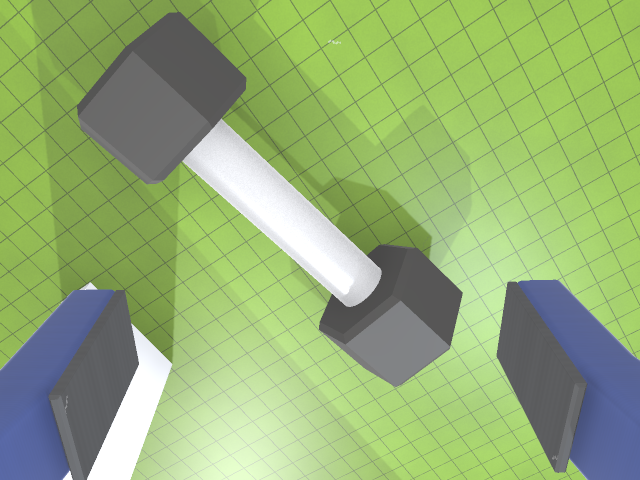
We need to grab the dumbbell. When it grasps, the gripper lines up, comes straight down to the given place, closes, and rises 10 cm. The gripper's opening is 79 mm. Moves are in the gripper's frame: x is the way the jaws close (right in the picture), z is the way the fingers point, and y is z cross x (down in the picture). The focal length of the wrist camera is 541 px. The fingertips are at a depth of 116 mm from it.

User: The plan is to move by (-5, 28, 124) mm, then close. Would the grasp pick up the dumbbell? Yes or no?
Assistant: No
